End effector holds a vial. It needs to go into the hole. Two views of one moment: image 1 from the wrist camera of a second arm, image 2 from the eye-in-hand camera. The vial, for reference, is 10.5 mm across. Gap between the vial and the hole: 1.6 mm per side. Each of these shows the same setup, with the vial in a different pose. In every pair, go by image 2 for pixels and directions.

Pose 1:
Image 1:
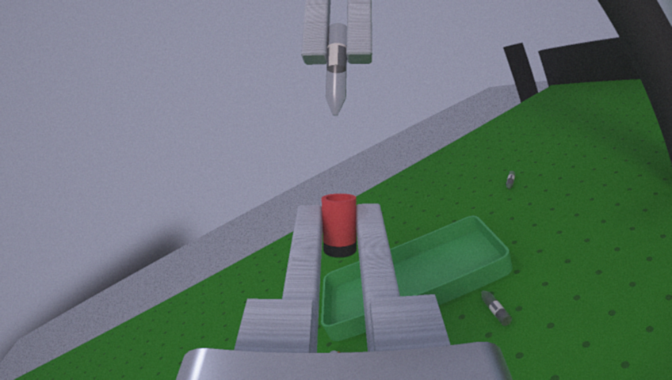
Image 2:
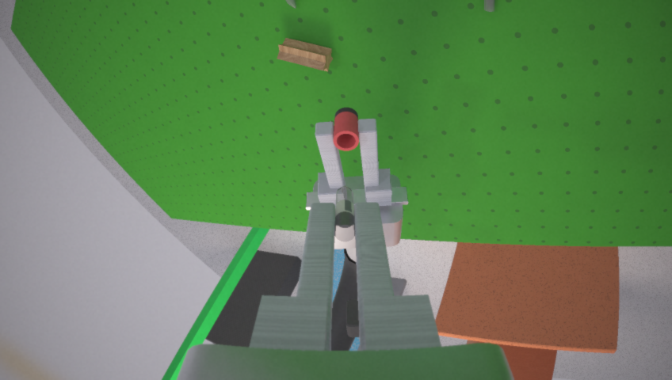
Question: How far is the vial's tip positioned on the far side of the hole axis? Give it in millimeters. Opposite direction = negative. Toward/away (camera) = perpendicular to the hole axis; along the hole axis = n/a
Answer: 2.5

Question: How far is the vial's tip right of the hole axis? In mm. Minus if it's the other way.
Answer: -0.4

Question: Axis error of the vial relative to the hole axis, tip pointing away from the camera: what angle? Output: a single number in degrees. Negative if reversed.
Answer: 19.5

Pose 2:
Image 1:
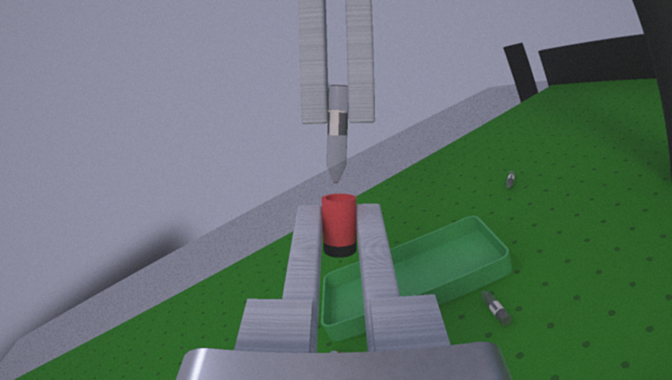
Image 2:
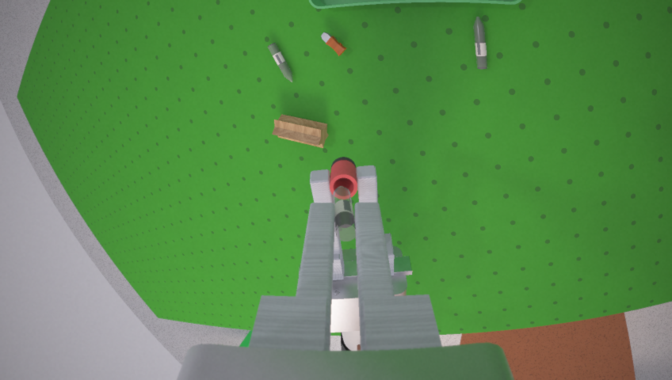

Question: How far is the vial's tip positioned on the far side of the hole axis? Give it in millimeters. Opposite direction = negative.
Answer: -3.2

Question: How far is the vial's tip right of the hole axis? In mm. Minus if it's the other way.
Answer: -1.8

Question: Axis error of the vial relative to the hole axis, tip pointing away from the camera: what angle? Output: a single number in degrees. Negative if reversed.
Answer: 0.5

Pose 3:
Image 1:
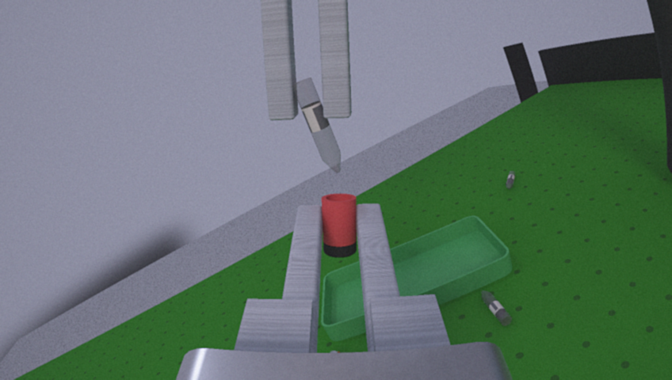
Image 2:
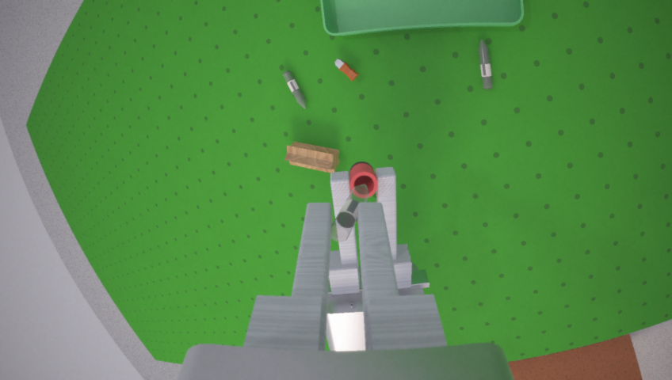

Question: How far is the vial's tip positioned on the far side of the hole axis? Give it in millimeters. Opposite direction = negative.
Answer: -3.6

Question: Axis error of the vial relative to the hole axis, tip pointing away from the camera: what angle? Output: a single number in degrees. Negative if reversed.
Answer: -9.0

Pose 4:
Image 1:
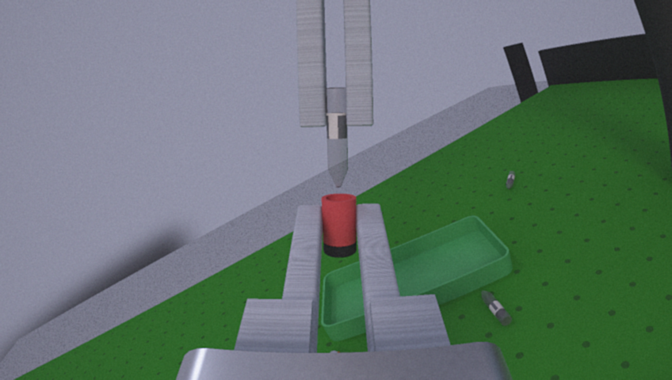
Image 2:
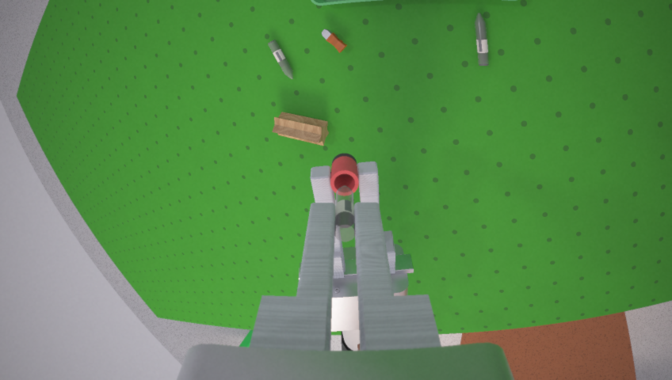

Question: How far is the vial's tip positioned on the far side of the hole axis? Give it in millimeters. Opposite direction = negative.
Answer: 0.0

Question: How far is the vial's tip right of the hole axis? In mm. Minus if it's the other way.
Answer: 0.0

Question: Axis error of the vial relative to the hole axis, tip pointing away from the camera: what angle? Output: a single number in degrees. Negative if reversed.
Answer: 0.0

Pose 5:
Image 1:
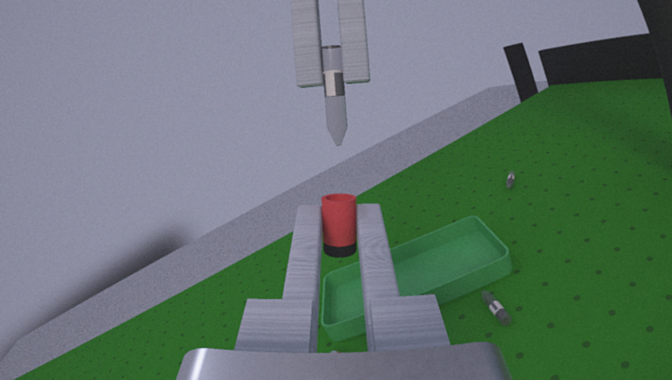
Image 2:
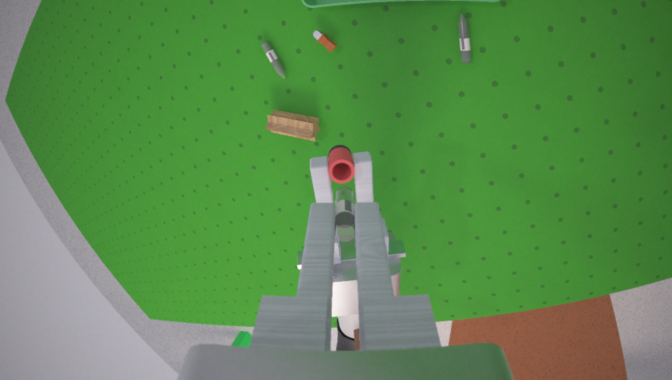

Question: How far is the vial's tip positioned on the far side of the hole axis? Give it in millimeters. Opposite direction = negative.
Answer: -1.4

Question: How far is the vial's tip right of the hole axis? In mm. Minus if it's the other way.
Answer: 0.7
